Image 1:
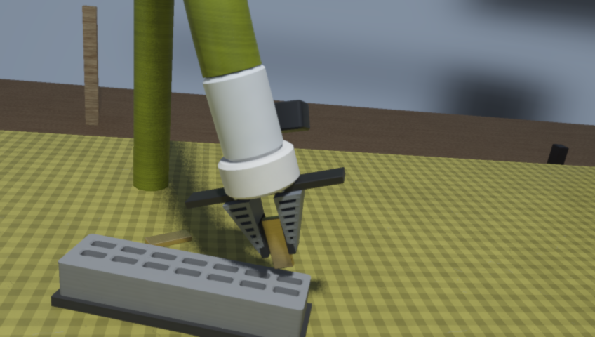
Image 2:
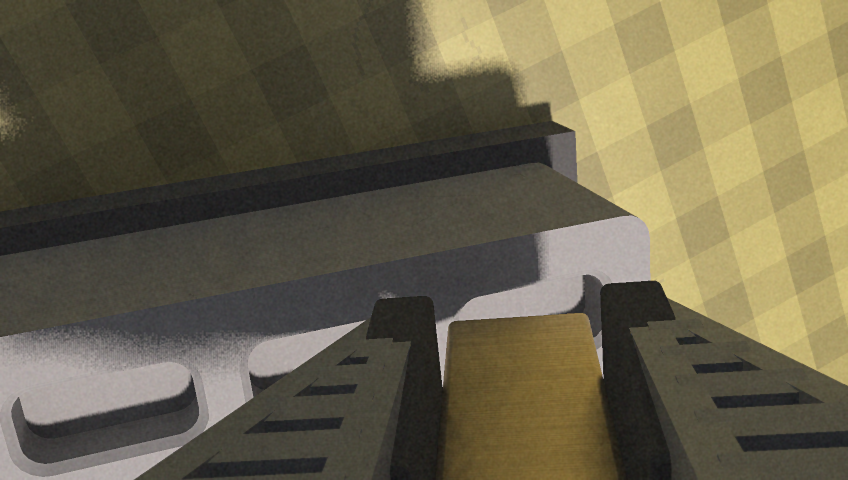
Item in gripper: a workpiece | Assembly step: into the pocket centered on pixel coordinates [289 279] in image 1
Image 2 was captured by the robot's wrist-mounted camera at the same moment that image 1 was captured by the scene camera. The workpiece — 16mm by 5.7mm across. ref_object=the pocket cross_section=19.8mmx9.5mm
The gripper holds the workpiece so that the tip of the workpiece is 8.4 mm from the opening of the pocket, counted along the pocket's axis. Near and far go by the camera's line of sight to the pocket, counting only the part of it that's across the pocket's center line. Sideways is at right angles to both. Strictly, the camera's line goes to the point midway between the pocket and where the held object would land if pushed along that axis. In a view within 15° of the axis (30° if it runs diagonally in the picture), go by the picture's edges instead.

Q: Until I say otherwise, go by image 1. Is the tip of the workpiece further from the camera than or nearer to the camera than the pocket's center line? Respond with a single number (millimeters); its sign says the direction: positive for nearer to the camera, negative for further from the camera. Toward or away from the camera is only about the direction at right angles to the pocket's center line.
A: -4

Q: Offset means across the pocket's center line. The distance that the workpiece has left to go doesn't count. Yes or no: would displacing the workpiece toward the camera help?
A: Yes

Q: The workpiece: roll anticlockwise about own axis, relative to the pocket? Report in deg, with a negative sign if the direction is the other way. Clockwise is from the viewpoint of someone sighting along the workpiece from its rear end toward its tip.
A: 0.4

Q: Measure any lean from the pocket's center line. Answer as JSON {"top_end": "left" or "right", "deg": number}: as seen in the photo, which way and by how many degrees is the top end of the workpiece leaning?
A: {"top_end": "left", "deg": 20.0}

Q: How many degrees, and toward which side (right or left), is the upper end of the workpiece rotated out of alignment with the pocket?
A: 20.0° to the left

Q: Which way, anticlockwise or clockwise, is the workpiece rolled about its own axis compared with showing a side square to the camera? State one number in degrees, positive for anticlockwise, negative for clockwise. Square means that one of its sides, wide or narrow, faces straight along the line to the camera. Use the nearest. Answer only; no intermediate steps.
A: -17.3

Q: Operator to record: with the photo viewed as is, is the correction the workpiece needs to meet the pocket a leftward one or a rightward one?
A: Rightward

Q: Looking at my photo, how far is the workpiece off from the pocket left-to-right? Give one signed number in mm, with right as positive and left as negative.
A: -5 mm

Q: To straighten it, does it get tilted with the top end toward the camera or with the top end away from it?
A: Top toward

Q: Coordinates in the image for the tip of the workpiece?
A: [284, 266]

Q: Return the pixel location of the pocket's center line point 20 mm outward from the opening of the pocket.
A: [292, 257]

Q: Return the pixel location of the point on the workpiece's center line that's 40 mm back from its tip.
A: [272, 221]

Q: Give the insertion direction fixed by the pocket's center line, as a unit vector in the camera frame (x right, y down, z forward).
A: [-0.11, 0.93, 0.35]

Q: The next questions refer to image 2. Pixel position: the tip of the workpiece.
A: [518, 335]

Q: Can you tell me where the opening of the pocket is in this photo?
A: [536, 323]

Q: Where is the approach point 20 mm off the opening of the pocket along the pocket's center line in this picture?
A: [610, 395]

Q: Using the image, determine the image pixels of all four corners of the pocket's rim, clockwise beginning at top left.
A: [459, 304], [606, 273], [608, 340], [465, 373]

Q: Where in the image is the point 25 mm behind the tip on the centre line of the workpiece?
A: [528, 461]

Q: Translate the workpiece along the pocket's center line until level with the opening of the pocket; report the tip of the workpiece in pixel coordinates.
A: [493, 308]

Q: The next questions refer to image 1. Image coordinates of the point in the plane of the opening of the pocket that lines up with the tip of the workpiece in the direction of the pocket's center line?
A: [283, 275]

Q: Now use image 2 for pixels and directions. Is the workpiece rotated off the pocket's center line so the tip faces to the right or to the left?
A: right
